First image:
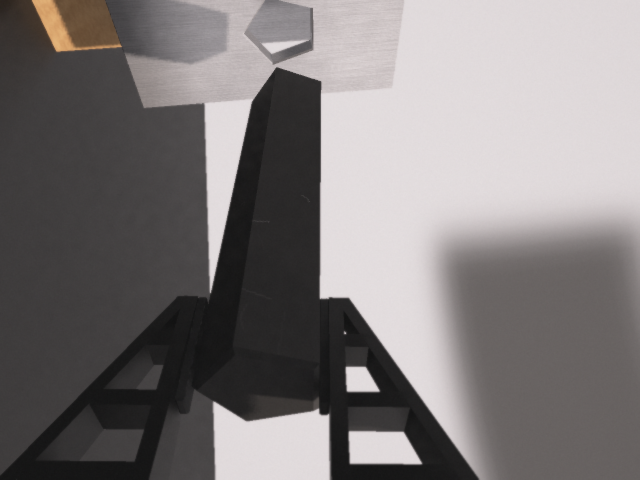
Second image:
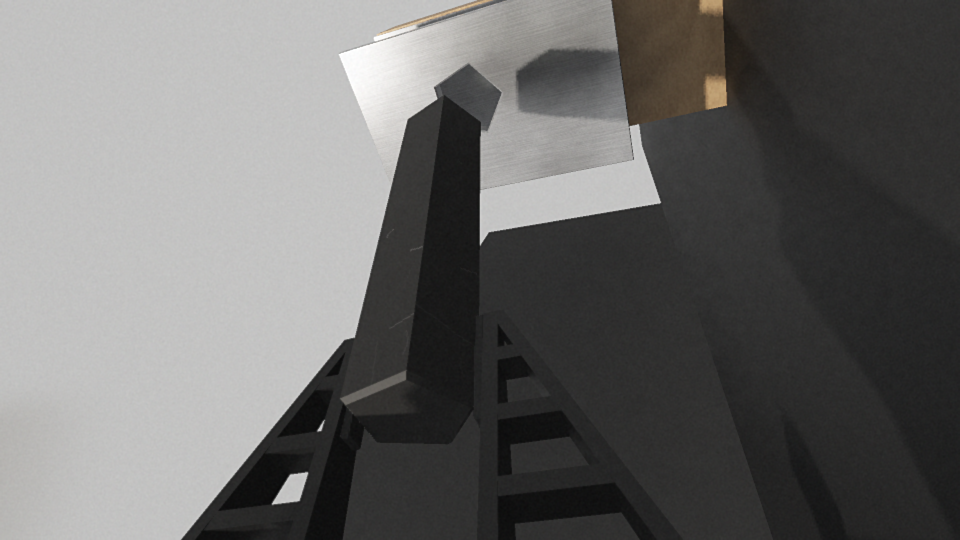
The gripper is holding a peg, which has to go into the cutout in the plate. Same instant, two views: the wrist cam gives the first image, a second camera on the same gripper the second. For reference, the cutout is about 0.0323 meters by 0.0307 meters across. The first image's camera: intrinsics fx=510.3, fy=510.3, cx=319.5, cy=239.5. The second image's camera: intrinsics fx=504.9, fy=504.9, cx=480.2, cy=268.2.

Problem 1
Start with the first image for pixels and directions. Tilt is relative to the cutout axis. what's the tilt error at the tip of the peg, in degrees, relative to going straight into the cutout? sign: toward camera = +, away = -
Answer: -12°

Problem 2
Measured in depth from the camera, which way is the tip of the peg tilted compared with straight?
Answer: Away from the camera

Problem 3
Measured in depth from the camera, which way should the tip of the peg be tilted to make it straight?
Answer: Toward the camera

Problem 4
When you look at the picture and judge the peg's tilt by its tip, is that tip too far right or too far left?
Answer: The tip is too far right.

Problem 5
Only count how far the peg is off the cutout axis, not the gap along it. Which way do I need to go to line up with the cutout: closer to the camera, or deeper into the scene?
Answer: Closer to the camera.

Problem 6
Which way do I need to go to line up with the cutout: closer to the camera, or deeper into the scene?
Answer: Closer to the camera.
